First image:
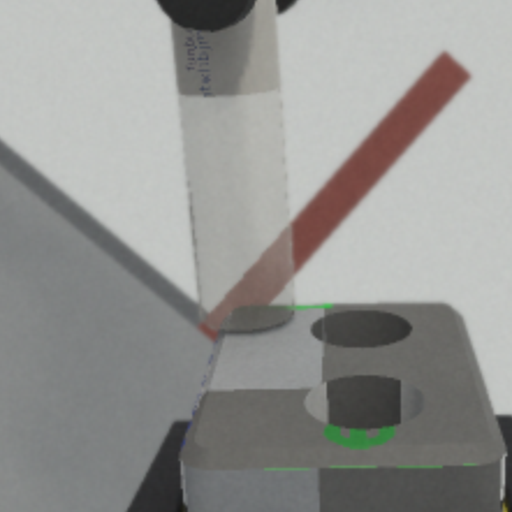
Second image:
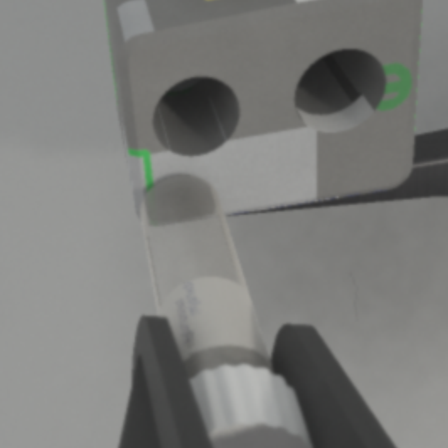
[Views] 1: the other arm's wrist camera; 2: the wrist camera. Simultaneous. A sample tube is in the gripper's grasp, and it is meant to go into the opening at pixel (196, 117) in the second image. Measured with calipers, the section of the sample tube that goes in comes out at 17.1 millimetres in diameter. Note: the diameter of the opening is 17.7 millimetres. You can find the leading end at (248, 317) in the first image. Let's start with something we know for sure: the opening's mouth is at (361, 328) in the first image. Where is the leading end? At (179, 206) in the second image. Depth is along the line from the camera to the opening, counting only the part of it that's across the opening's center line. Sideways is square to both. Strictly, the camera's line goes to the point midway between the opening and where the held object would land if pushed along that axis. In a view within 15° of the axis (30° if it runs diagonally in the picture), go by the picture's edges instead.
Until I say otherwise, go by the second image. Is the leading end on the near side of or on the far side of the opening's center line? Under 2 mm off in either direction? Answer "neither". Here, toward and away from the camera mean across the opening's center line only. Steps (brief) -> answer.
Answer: The second image: leading end at (179, 206), opening at (196, 117)
The first image: leading end at (248, 317), opening at (361, 328)
Let g be the gap along the axis, d the offset away from the second image's camera, and s the offset to the right in the second image
s ≈ -8.5 mm
In the second image it looks 17.0 mm out along the axis: 0.42 g + 0.91 d + 0.04 s = 17.0
In the first image it looks 2.1 mm out along the axis: 0.93 g - 0.07 d - 0.37 s = 2.1
Solving: g = 0.3 mm, d = 18.9 mm
Final answer: Far side

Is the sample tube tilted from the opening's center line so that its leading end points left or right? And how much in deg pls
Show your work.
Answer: Leading end at (179, 206)
50 mm back along its center line: (212, 345)
If it were straight, that would be at (213, 339)
The difference has a component of 2.7 px left
At about 5.77 px/mm, that's 2.7 / 5.77 = 0.5 mm
Its tail end leans asin(0.5 / 50) = 1° that way, so its leading end points right
Final answer: 1 deg right

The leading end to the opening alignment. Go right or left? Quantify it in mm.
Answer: 8.5 mm right

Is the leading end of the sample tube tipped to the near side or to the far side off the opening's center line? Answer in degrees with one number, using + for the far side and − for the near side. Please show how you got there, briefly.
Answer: If it were straight, the sample tube would be seen about 29° from end-on
It's seen about 31° from end-on
Its tail end leans 31 - 29 = 2° to the far side, so its leading end points to the near side
Final answer: -2

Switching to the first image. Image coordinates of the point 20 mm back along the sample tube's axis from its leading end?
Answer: (239, 209)

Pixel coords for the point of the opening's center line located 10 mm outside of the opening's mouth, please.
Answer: (360, 273)

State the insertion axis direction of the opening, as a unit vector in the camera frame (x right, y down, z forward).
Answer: [0.02, 0.95, 0.33]

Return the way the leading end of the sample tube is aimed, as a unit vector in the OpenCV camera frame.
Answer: [0.04, 0.95, 0.32]

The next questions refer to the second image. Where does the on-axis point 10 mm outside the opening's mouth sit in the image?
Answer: (202, 137)

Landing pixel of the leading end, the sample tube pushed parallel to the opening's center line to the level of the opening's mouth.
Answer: (178, 206)

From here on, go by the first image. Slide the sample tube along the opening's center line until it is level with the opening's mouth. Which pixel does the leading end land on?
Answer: (248, 319)
